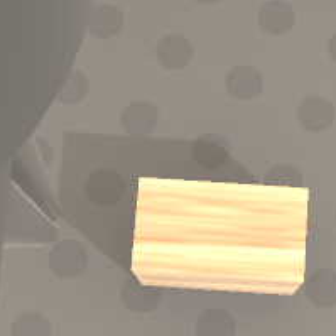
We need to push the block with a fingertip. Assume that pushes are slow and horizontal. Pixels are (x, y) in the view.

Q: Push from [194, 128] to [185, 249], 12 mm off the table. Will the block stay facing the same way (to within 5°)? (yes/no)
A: no
